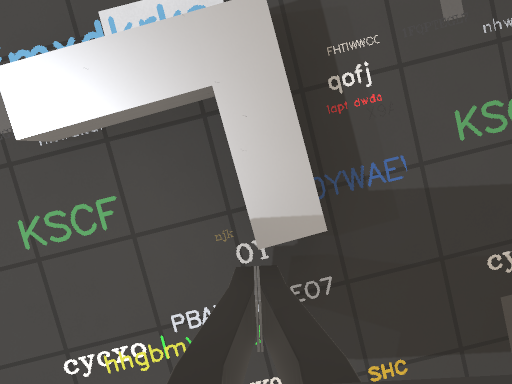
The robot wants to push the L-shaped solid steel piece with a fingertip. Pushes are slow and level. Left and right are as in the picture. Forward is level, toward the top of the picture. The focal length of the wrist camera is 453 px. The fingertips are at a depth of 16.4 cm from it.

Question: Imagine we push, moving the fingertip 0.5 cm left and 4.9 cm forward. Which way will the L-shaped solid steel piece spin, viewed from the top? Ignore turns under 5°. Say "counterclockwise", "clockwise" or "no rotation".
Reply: counterclockwise

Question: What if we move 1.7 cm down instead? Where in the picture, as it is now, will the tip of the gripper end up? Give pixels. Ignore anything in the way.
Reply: (256, 275)

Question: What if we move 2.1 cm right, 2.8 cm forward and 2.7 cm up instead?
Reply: (330, 225)
